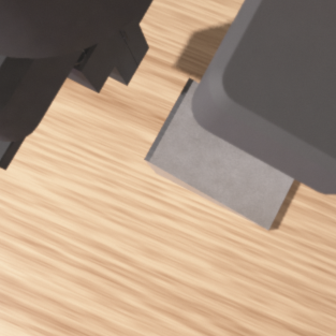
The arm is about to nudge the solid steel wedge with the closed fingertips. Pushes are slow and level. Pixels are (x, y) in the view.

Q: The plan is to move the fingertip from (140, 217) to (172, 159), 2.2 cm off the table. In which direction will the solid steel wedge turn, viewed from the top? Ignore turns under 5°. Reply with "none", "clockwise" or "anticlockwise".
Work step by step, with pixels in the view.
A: In the view, it goes mostly up.
The center of mass is at (214, 151). Projected to the push's height, it's at (213, 145).
The push's line passes left of the center of mass.
Pushing up, left of the center of mass, turns it clockwise.
Answer: clockwise
